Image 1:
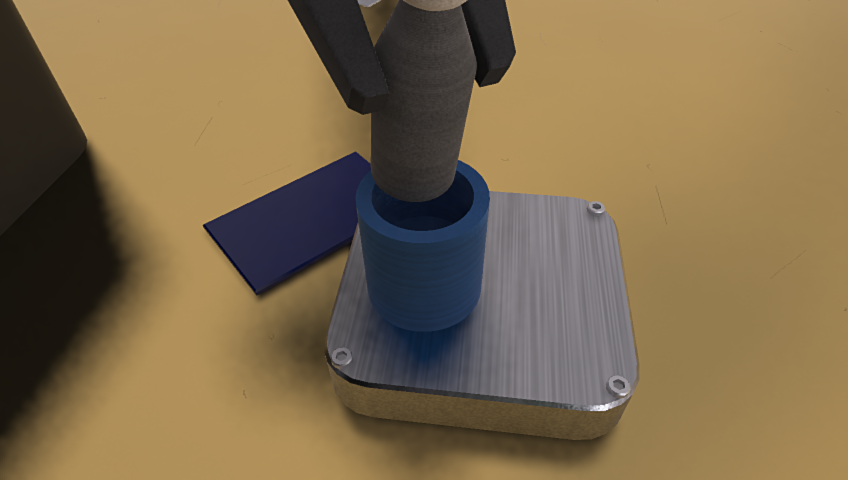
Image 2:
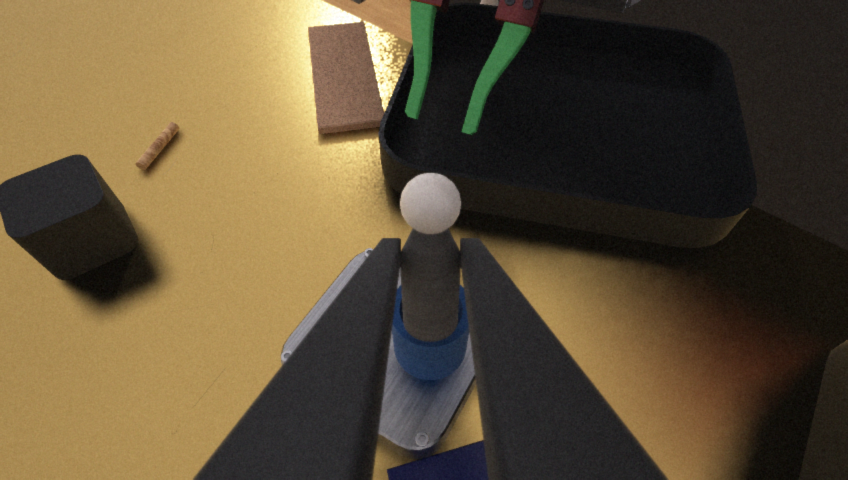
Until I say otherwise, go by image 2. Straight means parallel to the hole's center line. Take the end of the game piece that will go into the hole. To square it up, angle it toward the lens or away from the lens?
Away from the lens
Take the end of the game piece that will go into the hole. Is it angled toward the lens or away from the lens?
Toward the lens
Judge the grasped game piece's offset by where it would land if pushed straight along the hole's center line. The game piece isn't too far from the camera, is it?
No, it isn't.
